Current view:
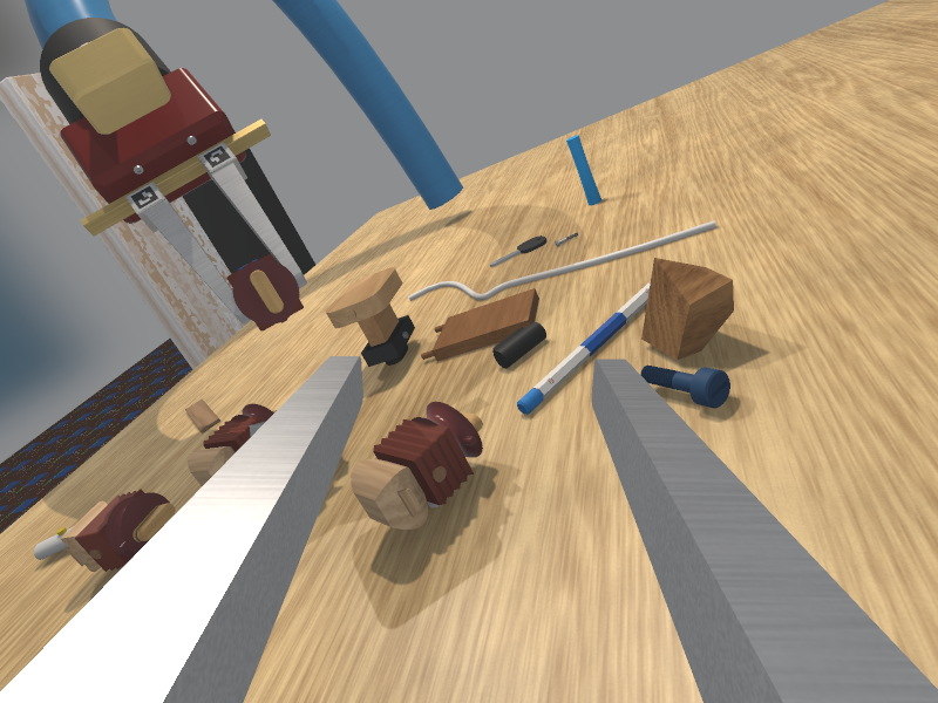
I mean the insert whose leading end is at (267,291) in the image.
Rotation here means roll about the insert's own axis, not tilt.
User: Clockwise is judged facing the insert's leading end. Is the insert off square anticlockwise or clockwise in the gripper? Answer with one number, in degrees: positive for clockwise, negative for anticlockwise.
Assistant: 4
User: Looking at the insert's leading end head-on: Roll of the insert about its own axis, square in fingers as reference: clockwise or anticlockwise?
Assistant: clockwise
